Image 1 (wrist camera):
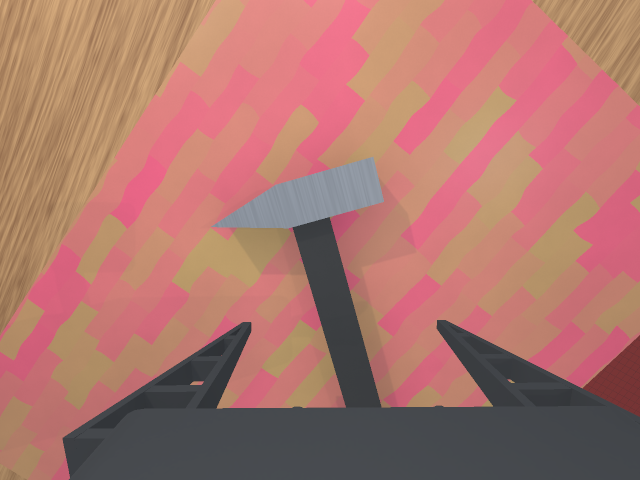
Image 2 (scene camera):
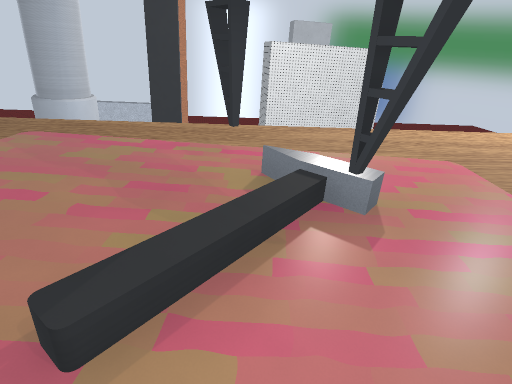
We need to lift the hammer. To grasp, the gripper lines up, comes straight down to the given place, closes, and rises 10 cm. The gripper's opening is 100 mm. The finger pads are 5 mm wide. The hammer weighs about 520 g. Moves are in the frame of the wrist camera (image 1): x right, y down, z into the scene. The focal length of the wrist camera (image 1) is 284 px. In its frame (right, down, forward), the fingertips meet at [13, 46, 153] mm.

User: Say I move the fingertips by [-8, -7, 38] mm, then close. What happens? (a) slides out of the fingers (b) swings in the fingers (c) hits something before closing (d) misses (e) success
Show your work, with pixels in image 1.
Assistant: Open fingertips: [253, 298] and [401, 296]
Their height above the table: 16 mm
Way in: clear.
The fingers overlap it by 5 mm from their tips.
Width at the pads: 25 mm
Once gripped, the pads press on it about 10° from head-on.
Weight: about 520 g
Center of mass: [315, 216], 56 mm horizontally from the middle of where it's gripped
That's more twist than the pads can resist.
Answer: b

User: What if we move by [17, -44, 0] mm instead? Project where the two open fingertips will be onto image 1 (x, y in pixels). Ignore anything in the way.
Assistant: [282, 244] and [468, 242]

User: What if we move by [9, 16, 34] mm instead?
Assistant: [276, 335] and [428, 333]

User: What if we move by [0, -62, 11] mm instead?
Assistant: [256, 213] and [429, 211]
